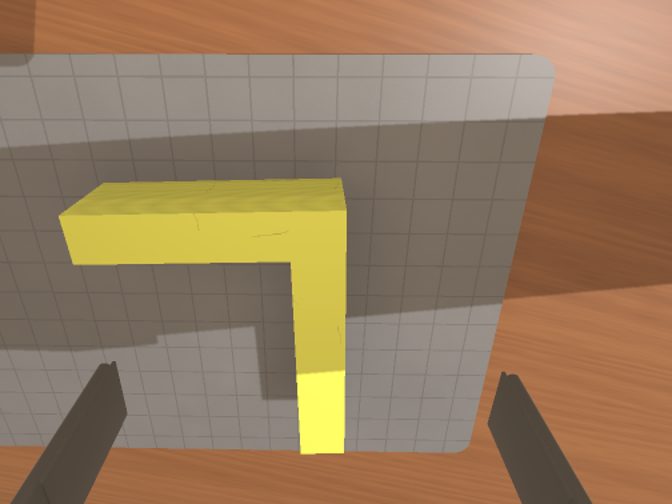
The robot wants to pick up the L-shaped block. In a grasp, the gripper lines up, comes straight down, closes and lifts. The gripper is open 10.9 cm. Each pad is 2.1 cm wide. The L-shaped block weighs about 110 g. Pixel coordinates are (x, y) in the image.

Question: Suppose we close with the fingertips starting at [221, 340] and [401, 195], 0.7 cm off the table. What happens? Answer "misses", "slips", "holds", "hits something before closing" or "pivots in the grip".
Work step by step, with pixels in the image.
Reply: Way in: clear.
The fingers overlap it by 2.4 cm from their tips.
Width at the pads: 4.1 cm
Once gripped, the pads press on it head-on.
Weight: about 110 g
Center of mass: [272, 285], 2.0 cm horizontally from the middle of where it's gripped
The pads can hold that.
Answer: holds
